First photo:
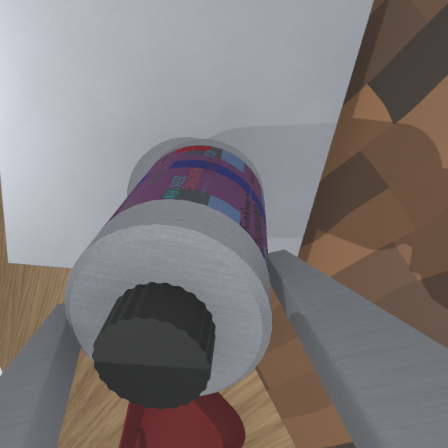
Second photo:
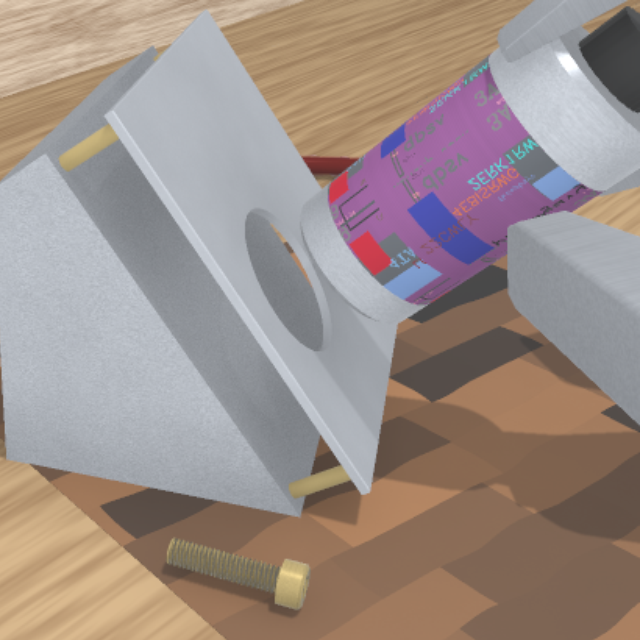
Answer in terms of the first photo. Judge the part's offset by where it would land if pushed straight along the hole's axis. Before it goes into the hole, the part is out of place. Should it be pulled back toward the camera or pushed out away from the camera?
Pushed out

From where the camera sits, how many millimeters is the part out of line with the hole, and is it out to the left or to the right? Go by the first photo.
6.8 mm, to the right

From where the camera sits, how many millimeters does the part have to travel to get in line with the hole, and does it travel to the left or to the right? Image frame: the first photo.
6.8 mm, to the left

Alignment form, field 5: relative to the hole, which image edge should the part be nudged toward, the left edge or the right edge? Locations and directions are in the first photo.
Left edge

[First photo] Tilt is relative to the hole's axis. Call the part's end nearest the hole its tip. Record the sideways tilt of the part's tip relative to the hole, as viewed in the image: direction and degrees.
Right, 12°

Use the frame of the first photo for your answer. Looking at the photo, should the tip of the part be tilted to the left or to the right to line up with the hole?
To the left.
